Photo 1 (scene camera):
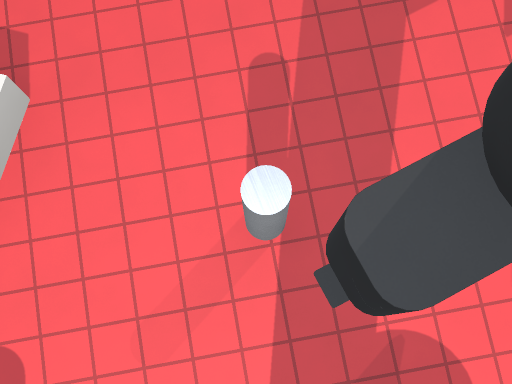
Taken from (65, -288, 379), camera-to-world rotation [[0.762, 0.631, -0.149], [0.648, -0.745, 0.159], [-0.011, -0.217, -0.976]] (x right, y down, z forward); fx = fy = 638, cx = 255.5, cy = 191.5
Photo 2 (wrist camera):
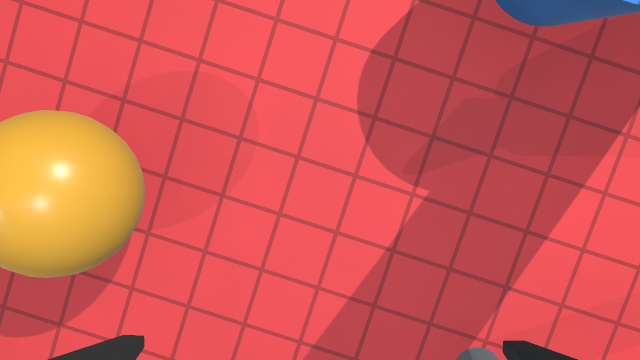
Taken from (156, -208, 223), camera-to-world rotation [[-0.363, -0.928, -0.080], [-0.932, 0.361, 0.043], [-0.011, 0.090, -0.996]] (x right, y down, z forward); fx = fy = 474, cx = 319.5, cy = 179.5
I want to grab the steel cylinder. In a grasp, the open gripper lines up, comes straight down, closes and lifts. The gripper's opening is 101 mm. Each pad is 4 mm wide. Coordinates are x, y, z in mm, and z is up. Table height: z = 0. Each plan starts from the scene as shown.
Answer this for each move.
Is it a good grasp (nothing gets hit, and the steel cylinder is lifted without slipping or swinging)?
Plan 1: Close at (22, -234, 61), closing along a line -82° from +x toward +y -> Yes.
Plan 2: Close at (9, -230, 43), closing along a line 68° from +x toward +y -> No.
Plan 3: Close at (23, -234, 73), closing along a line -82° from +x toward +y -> Yes.
